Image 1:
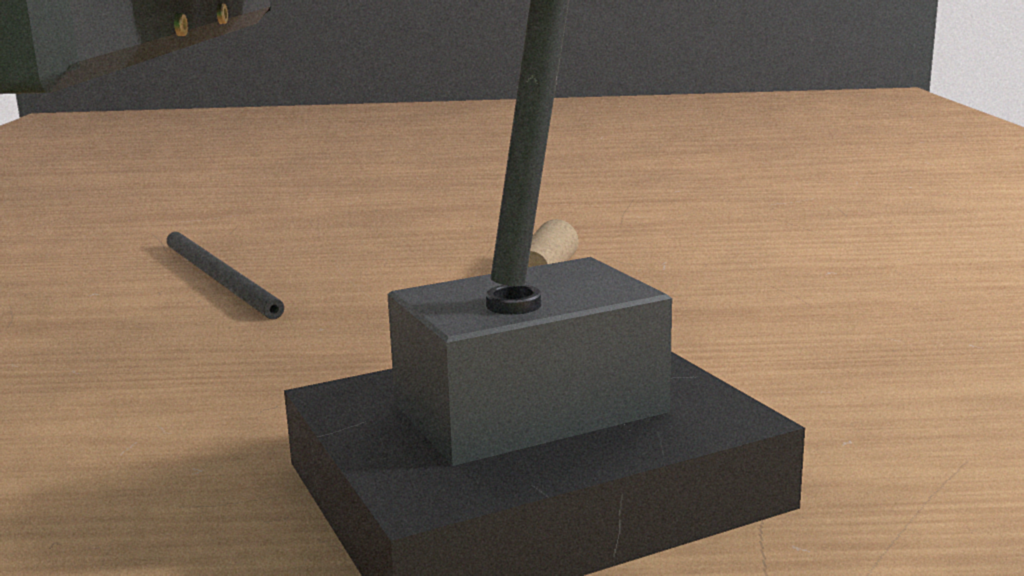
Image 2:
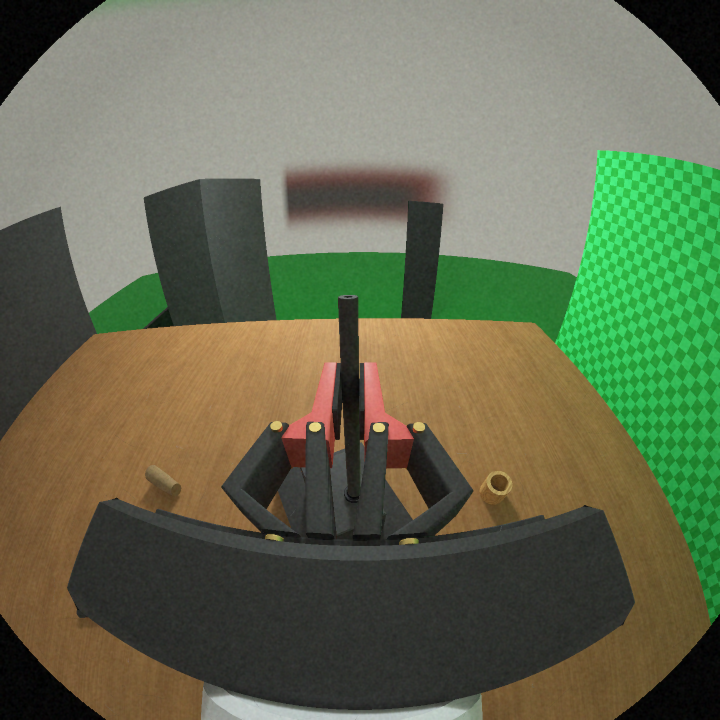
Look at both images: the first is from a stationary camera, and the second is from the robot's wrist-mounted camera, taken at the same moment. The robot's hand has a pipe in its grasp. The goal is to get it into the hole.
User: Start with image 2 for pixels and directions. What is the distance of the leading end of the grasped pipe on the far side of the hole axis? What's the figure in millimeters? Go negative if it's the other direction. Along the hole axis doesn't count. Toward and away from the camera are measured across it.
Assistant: -1

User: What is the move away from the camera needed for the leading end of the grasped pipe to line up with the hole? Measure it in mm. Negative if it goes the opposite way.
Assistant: 1

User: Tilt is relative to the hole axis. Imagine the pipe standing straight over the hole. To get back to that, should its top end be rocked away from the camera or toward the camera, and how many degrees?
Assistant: Toward the camera, 10 degrees.

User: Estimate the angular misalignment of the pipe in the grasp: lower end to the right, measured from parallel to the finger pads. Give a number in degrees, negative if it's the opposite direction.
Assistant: 1
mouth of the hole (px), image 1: (513, 291)
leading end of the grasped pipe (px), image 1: (507, 280)
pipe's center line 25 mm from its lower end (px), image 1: (522, 184)
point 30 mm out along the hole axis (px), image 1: (510, 175)
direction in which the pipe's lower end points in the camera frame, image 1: [-0.14, 0.94, 0.30]
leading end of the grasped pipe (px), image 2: (354, 491)
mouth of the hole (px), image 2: (353, 492)
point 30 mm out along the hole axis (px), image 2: (353, 471)
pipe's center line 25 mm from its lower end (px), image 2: (353, 469)
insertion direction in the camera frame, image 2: [0.00, 0.81, 0.58]
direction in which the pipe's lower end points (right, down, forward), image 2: [0.01, 0.90, 0.44]
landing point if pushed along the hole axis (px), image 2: (354, 493)
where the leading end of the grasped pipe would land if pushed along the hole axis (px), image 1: (508, 292)
